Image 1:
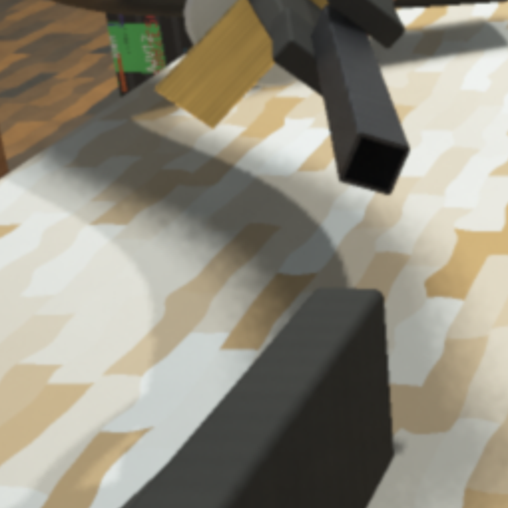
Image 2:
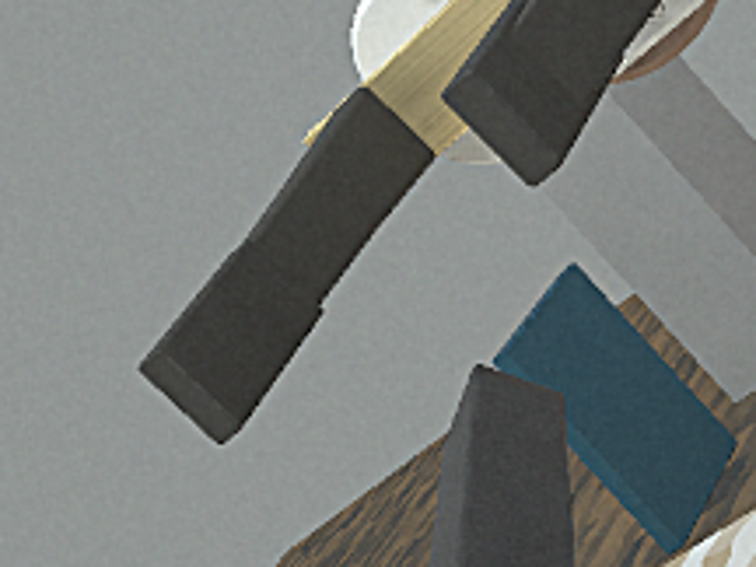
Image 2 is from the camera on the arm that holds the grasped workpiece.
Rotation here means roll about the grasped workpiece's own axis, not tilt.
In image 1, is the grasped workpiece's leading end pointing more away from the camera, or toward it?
toward

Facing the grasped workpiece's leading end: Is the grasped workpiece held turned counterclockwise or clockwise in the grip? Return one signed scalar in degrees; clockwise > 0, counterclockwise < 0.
-19

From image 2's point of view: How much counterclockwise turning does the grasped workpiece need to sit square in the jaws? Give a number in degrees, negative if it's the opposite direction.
19

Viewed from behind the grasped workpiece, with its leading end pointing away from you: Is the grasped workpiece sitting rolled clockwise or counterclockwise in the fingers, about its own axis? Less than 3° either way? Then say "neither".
clockwise

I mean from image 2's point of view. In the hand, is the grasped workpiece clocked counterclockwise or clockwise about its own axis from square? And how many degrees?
19° clockwise
